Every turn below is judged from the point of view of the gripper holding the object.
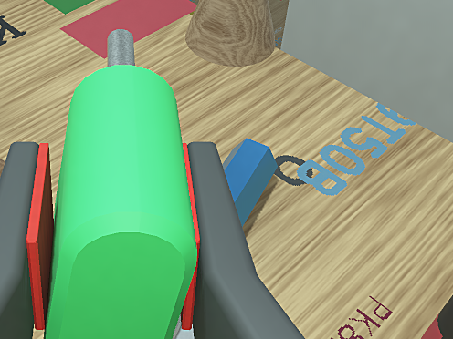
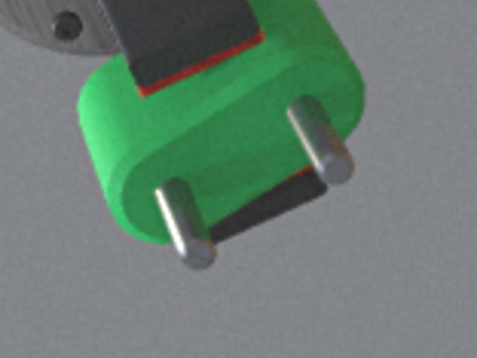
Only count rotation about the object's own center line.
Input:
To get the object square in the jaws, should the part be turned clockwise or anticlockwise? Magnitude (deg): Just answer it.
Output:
anticlockwise, 9°
